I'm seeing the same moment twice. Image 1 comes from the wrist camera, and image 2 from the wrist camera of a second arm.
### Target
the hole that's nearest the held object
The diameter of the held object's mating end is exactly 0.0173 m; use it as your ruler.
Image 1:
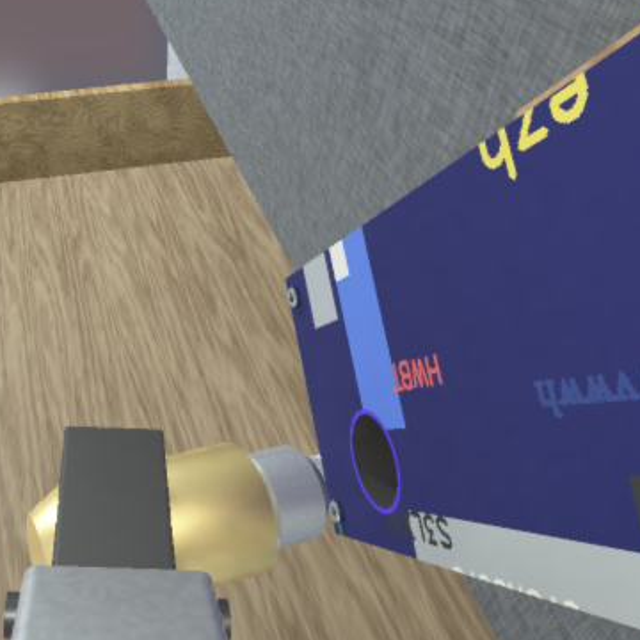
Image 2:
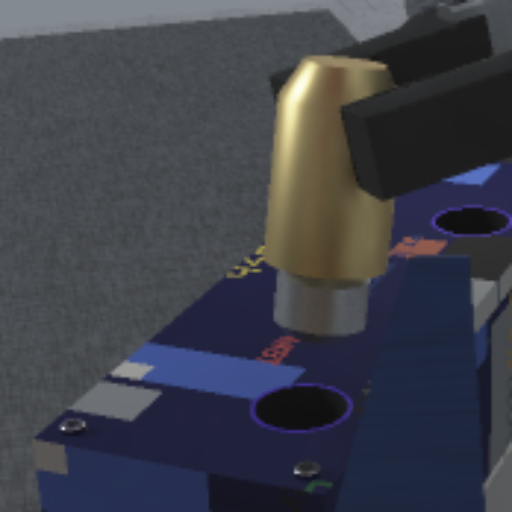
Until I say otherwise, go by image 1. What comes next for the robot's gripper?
Tilt the held object's tail end 5 degrees up in the image and 11 degrees away from the camera, pivoting on its tip. Move the held object 3.1 mm up in the image and 2.9 mm away from the camera. Then guide it straight in.
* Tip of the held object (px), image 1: (309, 488)
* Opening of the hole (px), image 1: (373, 460)
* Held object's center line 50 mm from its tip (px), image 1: (46, 559)
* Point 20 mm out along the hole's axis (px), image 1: (272, 477)
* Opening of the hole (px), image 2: (301, 407)
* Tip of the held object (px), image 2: (318, 334)
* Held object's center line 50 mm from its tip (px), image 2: (344, 70)
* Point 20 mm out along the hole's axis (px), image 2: (296, 313)
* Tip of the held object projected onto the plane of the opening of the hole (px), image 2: (321, 402)
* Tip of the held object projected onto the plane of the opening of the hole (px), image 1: (384, 476)

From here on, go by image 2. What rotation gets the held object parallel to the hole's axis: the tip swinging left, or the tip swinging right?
Right

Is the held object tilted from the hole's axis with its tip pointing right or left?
Left
